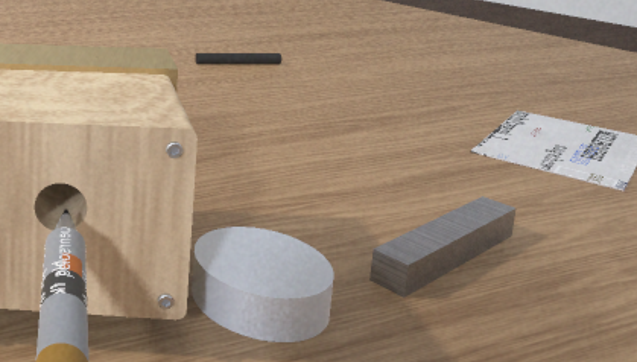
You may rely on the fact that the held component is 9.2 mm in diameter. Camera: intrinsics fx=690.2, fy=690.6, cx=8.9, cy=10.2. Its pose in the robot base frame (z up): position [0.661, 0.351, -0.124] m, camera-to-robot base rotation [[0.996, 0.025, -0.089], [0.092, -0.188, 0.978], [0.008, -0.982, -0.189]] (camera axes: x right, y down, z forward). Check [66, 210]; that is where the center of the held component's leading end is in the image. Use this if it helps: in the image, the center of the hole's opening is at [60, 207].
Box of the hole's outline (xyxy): [34, 183, 87, 232]
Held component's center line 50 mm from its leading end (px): [62, 339]
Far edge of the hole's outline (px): [59, 232]
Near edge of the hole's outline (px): [61, 183]
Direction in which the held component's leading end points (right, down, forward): [0.09, -0.19, 0.98]
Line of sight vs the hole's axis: 27°
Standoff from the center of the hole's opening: 1.7 mm
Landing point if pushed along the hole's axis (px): [66, 207]
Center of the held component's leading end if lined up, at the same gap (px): [60, 210]
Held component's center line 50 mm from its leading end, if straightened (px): [63, 339]
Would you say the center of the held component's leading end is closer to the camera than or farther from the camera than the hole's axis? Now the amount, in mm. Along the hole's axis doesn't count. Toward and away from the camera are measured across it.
Closer, 0.2 mm
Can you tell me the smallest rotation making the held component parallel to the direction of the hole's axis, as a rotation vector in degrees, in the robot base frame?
[0, 0, 0]
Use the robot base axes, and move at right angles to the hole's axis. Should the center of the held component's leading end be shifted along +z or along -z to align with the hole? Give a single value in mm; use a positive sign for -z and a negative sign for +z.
0.1
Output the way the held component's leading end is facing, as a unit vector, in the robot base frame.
[0.00, 1.00, 0.00]
